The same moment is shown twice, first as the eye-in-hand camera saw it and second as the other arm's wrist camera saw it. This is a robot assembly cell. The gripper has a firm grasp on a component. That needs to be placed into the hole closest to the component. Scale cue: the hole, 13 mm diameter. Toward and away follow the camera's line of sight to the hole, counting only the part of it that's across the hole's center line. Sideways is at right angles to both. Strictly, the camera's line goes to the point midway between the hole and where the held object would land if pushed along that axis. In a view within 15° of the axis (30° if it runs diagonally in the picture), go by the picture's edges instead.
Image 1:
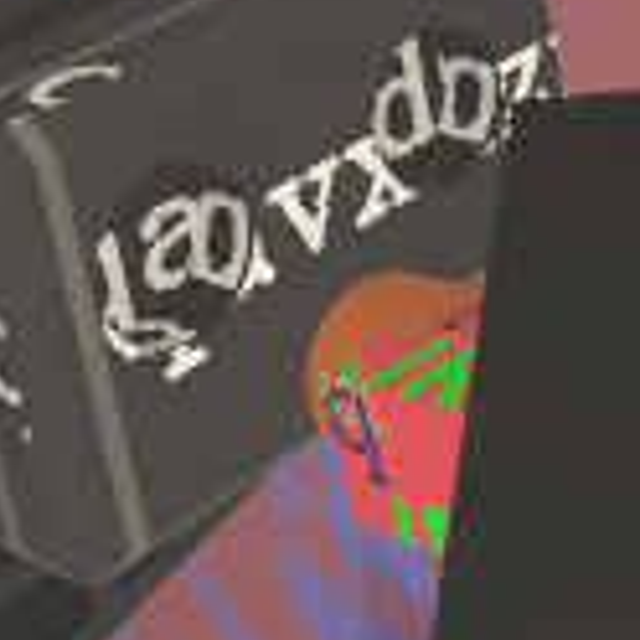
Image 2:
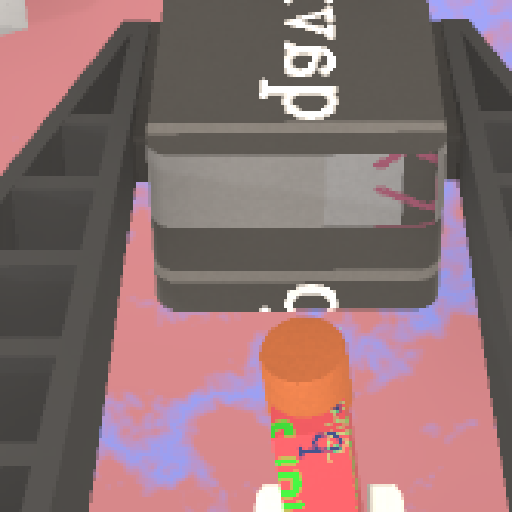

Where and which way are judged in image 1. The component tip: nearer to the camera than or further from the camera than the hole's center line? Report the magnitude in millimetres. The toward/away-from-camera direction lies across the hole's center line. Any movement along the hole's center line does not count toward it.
Further, 2.4 mm
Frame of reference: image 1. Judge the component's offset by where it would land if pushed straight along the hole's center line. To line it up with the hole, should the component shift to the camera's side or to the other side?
the camera's side
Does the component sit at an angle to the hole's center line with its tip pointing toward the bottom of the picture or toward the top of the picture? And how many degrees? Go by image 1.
Down, 3 deg
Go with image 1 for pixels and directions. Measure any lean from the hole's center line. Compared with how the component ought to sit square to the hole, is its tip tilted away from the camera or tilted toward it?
Away from the camera
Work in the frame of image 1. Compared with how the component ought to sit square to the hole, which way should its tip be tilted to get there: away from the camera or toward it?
Toward it
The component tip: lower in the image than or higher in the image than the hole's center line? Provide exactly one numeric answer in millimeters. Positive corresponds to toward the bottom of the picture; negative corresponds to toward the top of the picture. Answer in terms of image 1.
2.3
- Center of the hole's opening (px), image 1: (177, 254)
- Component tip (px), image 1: (377, 364)
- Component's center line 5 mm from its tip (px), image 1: (432, 379)
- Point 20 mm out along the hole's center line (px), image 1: (387, 326)
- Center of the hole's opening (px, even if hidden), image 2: (329, 245)
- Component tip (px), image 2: (302, 348)
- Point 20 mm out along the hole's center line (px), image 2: (328, 360)
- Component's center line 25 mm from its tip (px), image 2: (321, 481)
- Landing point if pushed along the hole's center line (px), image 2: (302, 244)
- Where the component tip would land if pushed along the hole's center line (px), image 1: (190, 296)
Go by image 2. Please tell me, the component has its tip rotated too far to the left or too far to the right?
Too far to the left.
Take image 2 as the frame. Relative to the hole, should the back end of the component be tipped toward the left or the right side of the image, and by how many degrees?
Toward the left side, 6 degrees
